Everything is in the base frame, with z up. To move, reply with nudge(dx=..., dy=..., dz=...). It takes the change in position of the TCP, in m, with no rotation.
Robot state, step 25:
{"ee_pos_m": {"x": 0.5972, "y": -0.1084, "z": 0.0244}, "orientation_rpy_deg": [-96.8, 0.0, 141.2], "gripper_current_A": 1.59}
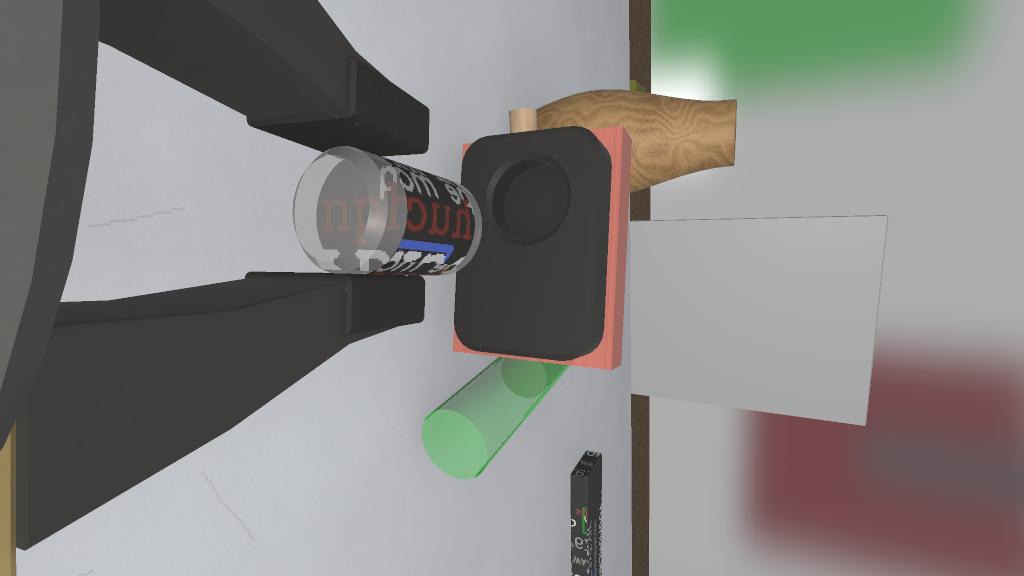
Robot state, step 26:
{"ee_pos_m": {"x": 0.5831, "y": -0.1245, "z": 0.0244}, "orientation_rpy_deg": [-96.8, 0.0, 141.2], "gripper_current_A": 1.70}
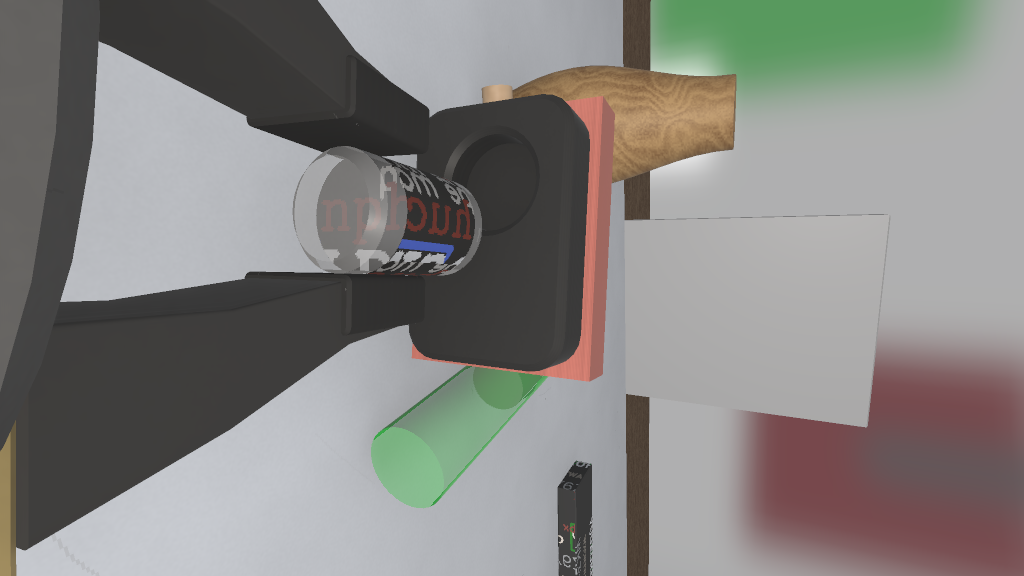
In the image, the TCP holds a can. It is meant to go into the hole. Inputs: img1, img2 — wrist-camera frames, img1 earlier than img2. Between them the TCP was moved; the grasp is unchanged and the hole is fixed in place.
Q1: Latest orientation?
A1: [-96.8, 0.0, 141.2]

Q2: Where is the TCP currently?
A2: {"x": 0.5831, "y": -0.1245, "z": 0.0244}

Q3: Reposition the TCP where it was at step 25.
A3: nudge(dx=0.0141, dy=0.0161, dz=0.0000)
